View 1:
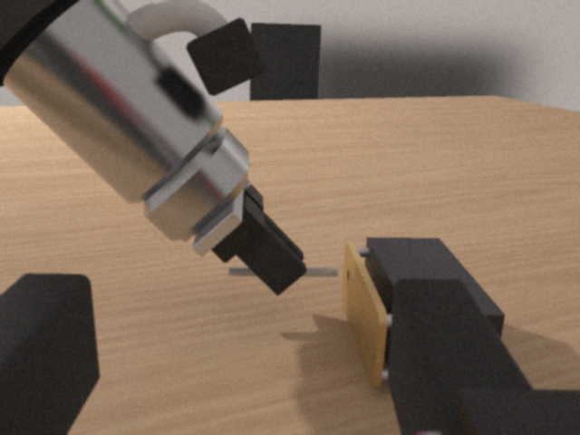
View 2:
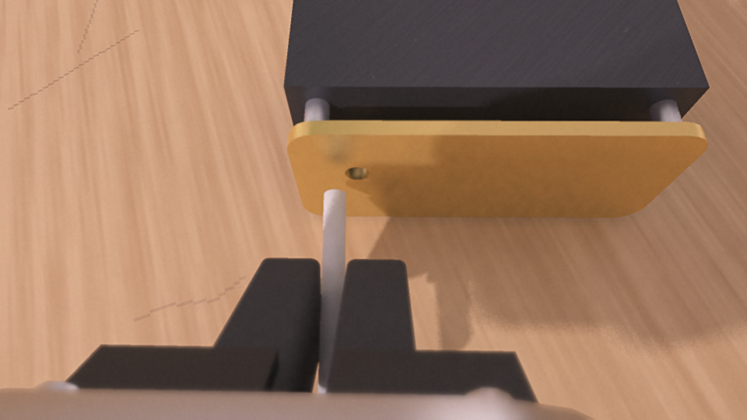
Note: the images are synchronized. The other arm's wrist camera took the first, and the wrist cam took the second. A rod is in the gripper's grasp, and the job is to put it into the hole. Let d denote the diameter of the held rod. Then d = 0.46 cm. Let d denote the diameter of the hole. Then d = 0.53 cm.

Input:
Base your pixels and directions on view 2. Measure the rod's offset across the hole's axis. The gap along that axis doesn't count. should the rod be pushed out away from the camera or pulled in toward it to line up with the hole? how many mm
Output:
pulled in toward the camera, 1.0 mm
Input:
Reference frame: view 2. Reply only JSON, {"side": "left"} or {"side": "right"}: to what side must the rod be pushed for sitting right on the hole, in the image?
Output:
{"side": "right"}
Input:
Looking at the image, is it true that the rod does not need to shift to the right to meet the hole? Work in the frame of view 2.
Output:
No
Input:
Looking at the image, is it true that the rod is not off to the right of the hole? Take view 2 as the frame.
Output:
Yes
